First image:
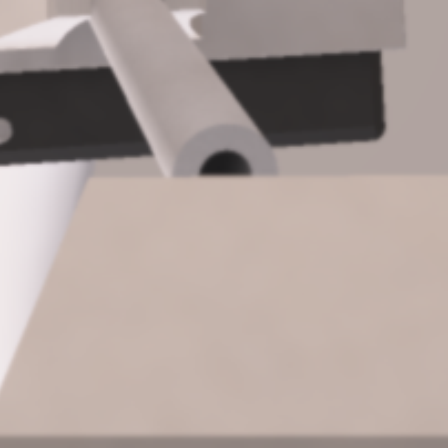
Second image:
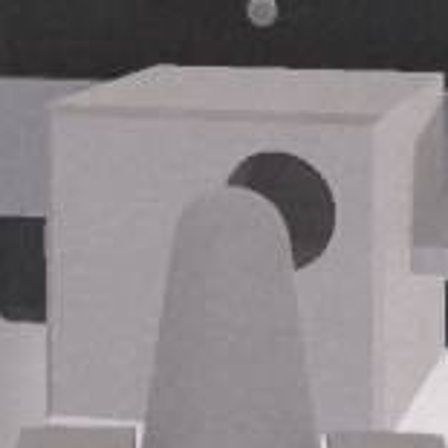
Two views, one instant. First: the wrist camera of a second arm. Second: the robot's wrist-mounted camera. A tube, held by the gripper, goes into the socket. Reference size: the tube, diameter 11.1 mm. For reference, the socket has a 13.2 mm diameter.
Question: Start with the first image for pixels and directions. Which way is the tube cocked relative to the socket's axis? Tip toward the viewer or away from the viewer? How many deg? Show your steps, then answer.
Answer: Tip at (225, 176)
50 mm back along its center line: (159, 68)
If it were straight, that would be at (243, 65)
The difference has a component of 12.0 px away from the viewer
At about 7.48 px/mm, that's 12.0 / 7.48 = 1.6 mm
Its rear end leans asin(1.6 / 50) = 2° that way, so its tip points toward the viewer
So: 2° toward
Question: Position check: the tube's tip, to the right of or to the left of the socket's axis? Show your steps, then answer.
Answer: Tip at (225, 176), socket at (230, 294)
Gap along the axis ≈ 30.2 mm
Pushed straight in, it lands at (209, 277)
Its miss has a component of 23.7 px to the left
Scale that way ≈ 11.69 px/mm
Offset = 23.7 / 11.69 = 2.0 mm
So: left
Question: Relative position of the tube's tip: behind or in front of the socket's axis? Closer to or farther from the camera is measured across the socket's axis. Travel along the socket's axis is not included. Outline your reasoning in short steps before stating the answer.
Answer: The first image: tip at (225, 176), socket at (230, 294)
The second image: tip at (231, 244), socket at (275, 212)
Let g be the gap along the axis, d the offset away from the first image's camera, and s the offset to the right in the first image
s ≈ -2.0 mm
In the first image it looks 11.8 mm out along the axis: 0.35 g - 0.94 d - 0.02 s = 11.8
In the second image it looks 5.2 mm out along the axis: 0.25 g + 0.47 d + 0.85 s = 5.2
Solving: g = 30.1 mm, d = -1.3 mm
So: in front
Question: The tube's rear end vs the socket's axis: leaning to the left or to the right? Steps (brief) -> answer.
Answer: Tip at (225, 176)
50 mm back along its center line: (159, 68)
If it were straight, that would be at (243, 65)
The difference has a component of 81.9 px to the left
At about 7.68 px/mm, that's 81.9 / 7.68 = 10.7 mm
Its rear end leans asin(10.7 / 50) = 12° that way, so its tip points to the right
So: left
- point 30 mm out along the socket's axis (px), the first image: (243, 190)
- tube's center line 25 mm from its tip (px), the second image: (231, 293)
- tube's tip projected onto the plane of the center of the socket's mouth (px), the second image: (291, 199)
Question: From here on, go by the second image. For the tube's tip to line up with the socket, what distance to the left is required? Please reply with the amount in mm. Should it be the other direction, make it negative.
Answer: 1.8
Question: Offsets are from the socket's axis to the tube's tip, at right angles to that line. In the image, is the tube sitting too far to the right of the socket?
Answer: Yes
